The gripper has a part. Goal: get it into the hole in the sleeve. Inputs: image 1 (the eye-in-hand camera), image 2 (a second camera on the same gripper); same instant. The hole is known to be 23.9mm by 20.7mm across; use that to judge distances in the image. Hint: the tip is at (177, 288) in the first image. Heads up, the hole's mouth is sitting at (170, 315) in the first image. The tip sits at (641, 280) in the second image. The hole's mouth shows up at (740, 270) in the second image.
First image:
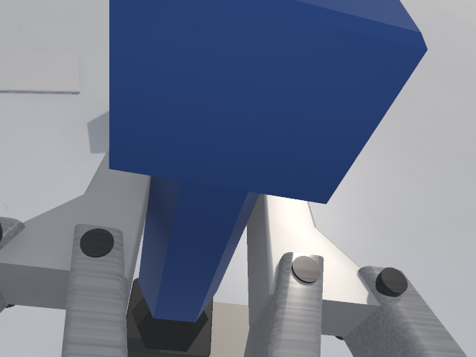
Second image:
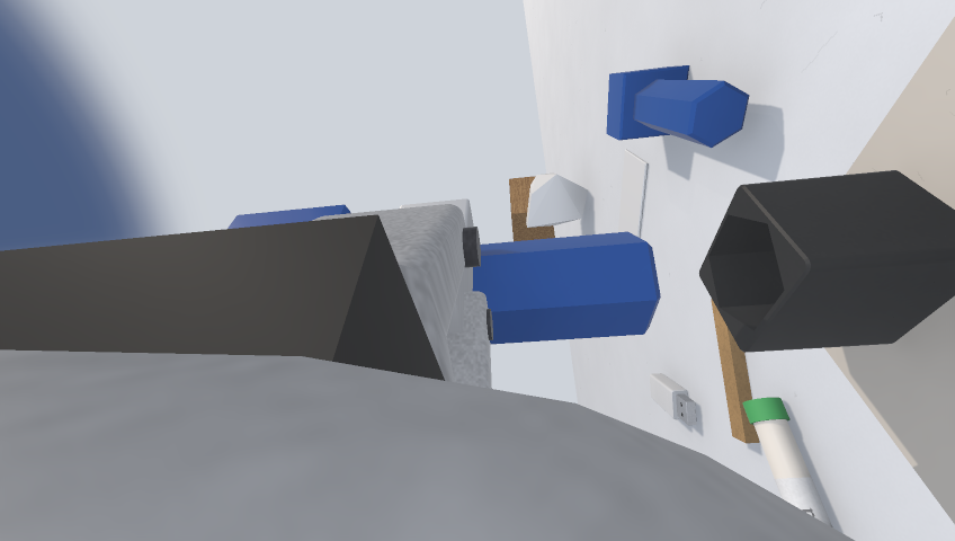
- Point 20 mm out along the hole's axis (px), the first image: (178, 285)
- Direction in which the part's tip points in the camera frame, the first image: [-0.24, 0.66, 0.71]
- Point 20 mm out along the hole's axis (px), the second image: (637, 278)
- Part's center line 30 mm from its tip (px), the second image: (494, 292)
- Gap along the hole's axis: 0.0193 m
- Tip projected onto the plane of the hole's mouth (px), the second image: (741, 273)
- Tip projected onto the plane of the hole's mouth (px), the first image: (169, 317)
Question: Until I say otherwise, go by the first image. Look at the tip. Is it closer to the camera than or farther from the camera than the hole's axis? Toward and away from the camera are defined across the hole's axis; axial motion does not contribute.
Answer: Closer
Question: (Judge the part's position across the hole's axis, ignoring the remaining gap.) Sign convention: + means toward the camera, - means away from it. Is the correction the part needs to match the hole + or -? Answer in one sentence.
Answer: The correction is -.
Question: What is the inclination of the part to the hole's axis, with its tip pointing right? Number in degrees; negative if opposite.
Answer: 0
